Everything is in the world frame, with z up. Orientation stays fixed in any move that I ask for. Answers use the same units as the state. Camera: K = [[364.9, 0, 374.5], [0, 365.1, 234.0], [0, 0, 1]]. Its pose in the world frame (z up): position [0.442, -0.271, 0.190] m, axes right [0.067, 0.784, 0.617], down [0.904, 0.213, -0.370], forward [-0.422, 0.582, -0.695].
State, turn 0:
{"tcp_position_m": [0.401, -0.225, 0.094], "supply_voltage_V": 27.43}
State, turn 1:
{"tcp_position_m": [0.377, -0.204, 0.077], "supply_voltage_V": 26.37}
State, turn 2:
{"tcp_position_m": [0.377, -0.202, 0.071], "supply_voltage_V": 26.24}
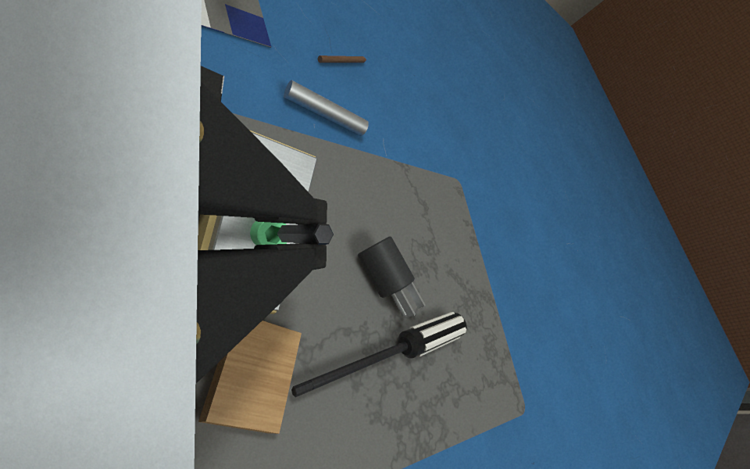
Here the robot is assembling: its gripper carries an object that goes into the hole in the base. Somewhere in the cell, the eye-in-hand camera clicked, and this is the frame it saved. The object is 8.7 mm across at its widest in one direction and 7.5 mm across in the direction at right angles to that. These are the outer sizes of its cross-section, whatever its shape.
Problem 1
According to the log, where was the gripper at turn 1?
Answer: [0.377, -0.204, 0.077]
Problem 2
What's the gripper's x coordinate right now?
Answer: 0.377
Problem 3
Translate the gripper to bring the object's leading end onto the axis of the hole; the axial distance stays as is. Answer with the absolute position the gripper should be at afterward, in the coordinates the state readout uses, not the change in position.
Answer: [0.378, -0.203, 0.070]
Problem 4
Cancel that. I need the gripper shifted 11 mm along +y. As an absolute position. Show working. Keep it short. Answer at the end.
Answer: Now at [0.377, -0.202, 0.071]
Move by [0.000, 0.011, 0.000]
x: 0.377 + 0.000 = 0.377
y: -0.202 + 0.011 = -0.191
z: 0.071 + 0.000 = 0.071
Answer: [0.377, -0.191, 0.071]
